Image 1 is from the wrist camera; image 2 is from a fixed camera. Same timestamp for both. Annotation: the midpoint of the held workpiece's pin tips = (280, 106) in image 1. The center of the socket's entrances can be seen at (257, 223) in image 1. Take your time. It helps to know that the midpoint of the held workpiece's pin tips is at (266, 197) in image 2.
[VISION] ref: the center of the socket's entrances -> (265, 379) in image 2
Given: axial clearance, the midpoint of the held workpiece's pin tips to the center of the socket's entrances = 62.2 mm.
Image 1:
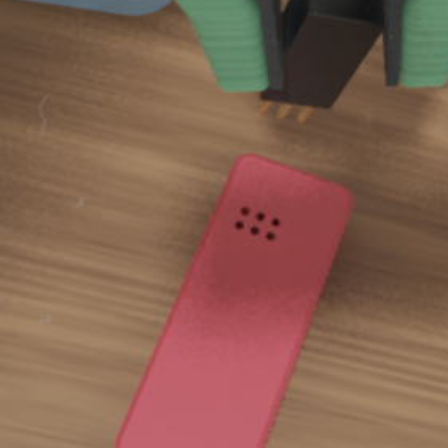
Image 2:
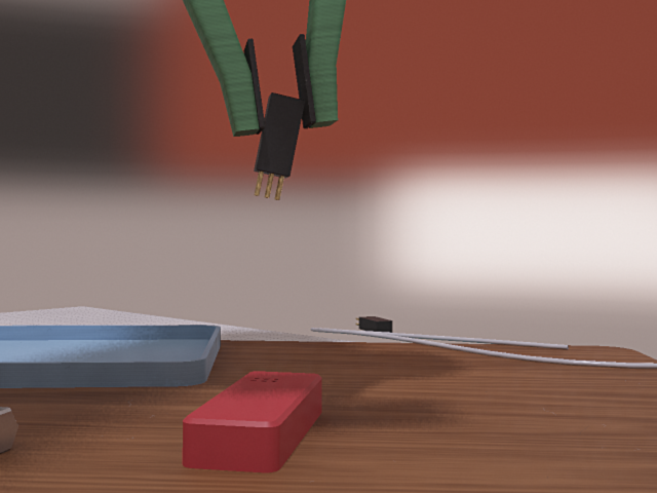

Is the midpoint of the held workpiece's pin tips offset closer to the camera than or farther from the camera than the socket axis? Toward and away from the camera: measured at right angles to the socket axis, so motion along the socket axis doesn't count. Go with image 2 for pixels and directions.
Closer

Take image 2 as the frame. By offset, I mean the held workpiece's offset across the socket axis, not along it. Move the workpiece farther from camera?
Yes

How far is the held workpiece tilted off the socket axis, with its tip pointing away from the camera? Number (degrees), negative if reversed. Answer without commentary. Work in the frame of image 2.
-1

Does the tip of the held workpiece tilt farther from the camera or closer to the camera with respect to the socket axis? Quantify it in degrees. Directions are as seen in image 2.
Closer, 1°

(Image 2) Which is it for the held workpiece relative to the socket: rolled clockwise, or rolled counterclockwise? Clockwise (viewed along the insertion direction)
Counterclockwise

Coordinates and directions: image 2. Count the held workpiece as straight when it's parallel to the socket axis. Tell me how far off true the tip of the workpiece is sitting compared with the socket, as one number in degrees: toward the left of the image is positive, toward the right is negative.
11°

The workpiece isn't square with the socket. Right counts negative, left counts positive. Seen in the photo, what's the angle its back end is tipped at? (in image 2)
-11°

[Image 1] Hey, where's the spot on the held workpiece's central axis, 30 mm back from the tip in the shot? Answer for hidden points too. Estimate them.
(337, 11)

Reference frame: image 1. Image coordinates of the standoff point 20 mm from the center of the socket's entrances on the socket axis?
(264, 184)

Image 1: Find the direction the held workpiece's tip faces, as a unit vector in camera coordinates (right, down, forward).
[-0.40, 0.38, 0.83]

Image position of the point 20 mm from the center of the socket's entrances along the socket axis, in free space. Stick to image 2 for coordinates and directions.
(265, 321)

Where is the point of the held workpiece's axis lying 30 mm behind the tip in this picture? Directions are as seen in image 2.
(284, 109)

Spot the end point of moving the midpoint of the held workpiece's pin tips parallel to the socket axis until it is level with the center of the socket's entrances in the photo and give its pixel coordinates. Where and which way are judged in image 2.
(265, 382)

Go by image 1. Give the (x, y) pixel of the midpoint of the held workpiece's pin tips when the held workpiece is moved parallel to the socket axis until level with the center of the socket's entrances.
(256, 246)
